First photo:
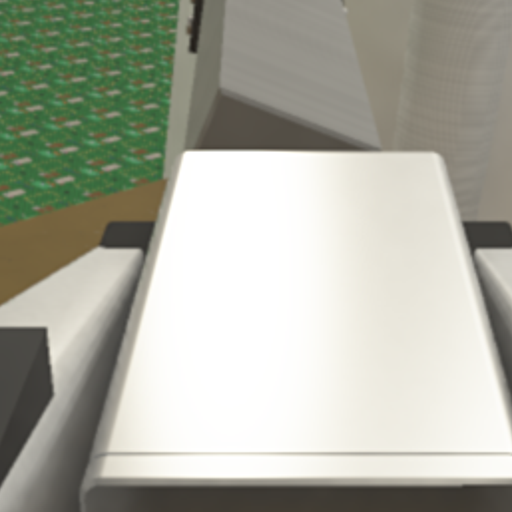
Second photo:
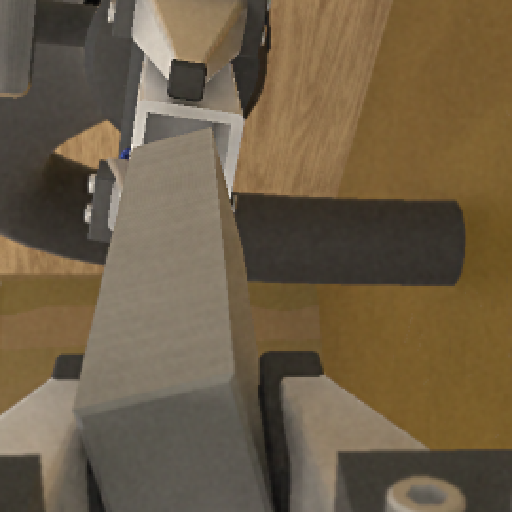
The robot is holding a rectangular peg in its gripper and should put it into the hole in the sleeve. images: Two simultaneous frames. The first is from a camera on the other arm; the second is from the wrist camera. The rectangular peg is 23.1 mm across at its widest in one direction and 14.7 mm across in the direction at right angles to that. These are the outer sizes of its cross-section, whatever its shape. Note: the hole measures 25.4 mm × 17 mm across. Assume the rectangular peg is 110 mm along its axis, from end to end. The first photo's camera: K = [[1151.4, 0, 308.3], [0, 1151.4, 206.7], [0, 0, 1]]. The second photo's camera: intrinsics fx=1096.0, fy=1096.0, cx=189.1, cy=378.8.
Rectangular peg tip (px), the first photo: x=280, y=168
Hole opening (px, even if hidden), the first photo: x=308, y=240
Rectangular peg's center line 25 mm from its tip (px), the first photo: x=276, y=103
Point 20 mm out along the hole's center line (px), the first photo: x=308, y=172
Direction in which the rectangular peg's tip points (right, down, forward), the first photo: [0.05, 0.43, -0.90]
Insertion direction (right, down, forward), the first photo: [0.00, 0.41, -0.91]
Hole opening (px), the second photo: x=180, y=180
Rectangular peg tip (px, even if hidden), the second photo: x=188, y=197
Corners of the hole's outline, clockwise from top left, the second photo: x=147, y=111, x=231, y=124, x=211, y=244, x=130, y=232
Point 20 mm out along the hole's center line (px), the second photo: x=180, y=210
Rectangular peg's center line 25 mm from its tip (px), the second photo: x=187, y=237
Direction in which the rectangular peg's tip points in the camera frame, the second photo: [0.00, -0.40, 0.91]
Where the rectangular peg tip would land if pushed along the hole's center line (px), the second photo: x=187, y=162
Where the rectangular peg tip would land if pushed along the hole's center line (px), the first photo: x=275, y=248

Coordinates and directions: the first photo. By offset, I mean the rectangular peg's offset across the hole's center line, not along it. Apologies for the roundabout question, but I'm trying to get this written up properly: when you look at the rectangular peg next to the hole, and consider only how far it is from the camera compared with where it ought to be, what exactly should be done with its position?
Move it closer to the camera

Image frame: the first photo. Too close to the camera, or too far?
Too far.

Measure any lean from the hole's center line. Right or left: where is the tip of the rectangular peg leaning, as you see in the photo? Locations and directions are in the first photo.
right

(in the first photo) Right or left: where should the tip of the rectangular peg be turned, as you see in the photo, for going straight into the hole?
left

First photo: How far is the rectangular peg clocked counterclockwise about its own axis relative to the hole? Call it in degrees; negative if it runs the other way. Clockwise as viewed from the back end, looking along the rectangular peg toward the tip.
23

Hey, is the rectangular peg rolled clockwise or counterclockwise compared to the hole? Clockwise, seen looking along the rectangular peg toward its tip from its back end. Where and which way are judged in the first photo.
Counterclockwise

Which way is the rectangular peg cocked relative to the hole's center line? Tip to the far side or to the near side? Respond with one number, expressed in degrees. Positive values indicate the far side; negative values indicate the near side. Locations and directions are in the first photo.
1

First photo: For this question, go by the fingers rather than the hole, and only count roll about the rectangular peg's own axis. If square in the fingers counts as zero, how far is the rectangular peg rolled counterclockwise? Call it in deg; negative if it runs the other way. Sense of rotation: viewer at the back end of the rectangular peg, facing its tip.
14
